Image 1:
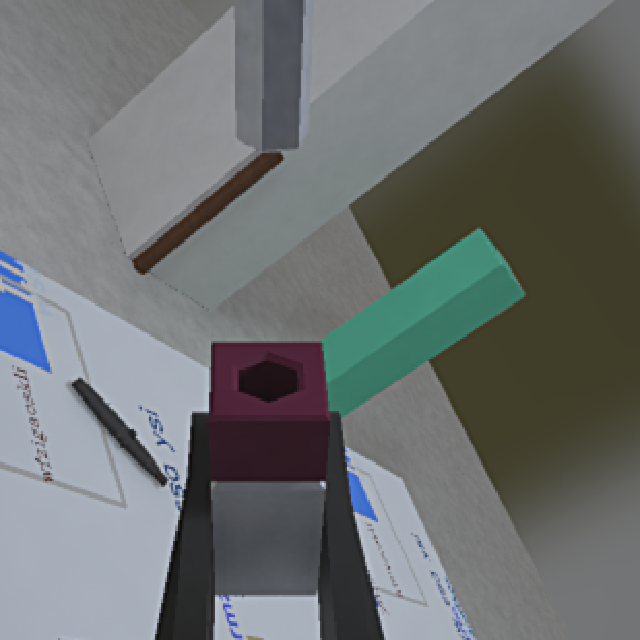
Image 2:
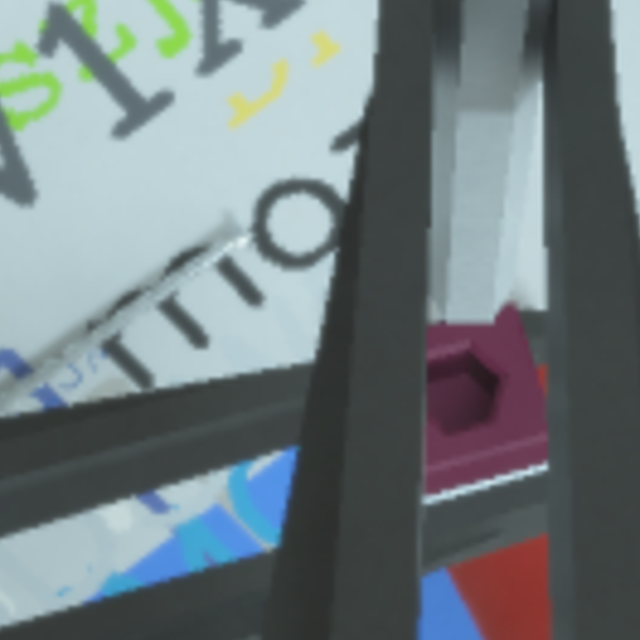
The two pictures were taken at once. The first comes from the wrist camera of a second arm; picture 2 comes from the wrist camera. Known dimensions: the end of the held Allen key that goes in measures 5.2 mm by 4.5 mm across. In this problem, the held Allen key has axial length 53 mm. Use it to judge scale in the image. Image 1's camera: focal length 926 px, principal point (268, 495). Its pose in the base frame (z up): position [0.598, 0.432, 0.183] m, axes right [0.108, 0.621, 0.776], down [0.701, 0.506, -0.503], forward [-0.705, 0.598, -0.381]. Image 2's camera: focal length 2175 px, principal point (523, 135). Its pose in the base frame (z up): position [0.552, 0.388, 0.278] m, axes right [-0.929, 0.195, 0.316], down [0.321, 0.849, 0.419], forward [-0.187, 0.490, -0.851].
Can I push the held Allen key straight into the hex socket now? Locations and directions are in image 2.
Not yet. Twist the held Allen key 17 deg counterclockwise, as seen from its back end. Then guide it straight in.
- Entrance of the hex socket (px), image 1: (268, 376)
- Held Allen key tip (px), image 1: (272, 139)
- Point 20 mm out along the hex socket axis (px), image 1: (271, 150)
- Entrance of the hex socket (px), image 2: (458, 387)
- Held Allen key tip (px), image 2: (468, 288)
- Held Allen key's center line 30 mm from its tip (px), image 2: (486, 79)
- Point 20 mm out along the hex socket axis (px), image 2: (465, 292)
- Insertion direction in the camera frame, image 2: [-0.05, 0.39, 0.92]
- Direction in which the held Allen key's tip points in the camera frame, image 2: [-0.05, 0.39, 0.92]
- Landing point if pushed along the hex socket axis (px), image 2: (460, 387)
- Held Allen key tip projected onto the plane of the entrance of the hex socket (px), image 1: (268, 375)
